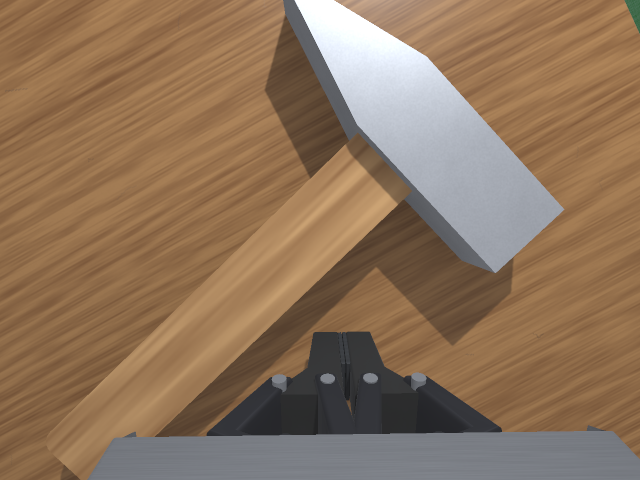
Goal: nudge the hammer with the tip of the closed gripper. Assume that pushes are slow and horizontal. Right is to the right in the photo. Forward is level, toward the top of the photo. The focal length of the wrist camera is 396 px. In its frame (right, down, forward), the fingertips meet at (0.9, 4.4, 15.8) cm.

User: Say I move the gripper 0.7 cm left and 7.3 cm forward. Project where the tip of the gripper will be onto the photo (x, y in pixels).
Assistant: (323, 162)

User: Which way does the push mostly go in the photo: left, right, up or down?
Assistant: up

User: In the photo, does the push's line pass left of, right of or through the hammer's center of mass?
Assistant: Left of it

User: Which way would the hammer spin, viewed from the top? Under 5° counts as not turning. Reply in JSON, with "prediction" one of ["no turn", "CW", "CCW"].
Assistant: {"prediction": "CW"}

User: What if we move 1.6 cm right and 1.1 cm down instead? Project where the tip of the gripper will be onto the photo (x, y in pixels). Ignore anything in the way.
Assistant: (377, 339)

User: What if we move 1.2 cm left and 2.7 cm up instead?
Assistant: (311, 378)

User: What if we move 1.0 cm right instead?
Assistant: (366, 349)

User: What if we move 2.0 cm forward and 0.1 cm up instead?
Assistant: (341, 299)

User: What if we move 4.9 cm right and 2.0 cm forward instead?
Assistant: (466, 300)
